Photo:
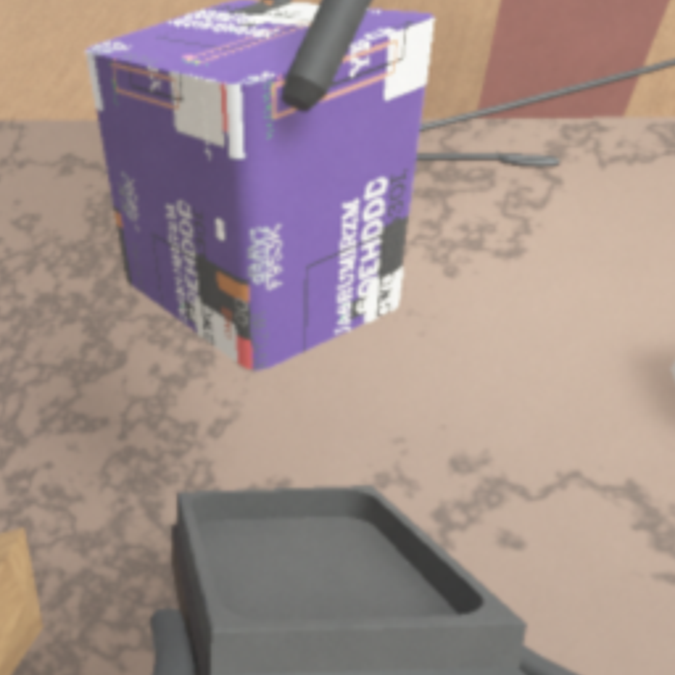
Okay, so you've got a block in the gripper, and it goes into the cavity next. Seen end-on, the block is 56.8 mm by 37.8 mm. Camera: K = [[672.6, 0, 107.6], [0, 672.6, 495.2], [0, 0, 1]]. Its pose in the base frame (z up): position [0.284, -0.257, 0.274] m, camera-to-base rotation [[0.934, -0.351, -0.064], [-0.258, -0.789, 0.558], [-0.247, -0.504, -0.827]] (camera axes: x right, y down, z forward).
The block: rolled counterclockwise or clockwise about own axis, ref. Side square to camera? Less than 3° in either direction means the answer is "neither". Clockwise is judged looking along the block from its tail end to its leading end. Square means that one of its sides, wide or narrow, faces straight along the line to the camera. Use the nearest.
counterclockwise
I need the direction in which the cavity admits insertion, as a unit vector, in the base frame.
[-0.31, -0.57, -0.76]
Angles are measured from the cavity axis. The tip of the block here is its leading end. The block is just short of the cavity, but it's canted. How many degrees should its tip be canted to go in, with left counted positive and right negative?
+2°
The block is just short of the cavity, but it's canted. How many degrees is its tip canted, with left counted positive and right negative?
-2°
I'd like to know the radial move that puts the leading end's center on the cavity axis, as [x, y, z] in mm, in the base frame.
[6.3, -26.0, 16.9]
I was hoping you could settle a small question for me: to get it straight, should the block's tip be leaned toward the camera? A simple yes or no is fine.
Yes
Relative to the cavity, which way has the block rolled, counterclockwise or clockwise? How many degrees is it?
counterclockwise, 25°
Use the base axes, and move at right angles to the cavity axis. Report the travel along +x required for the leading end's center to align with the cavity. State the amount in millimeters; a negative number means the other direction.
6
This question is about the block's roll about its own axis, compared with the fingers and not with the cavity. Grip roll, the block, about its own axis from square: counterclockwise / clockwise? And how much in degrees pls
counterclockwise, 19°
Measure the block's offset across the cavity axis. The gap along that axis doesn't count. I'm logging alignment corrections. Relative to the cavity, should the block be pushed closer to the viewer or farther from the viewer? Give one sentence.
It should be pushed closer to the viewer.
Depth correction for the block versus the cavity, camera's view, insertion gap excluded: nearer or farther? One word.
nearer
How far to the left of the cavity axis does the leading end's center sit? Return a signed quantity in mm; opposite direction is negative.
16
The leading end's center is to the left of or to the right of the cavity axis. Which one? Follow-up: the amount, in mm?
left, 16 mm
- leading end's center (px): [249, 289]
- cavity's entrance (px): [310, 541]
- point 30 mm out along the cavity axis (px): [319, 400]
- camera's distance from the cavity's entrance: 14.9 cm
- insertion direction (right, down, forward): [0.04, 0.94, 0.33]
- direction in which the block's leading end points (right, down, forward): [0.18, 0.71, 0.68]
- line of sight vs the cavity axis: 67°
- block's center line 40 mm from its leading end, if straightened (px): [254, 90]
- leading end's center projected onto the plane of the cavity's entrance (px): [243, 494]
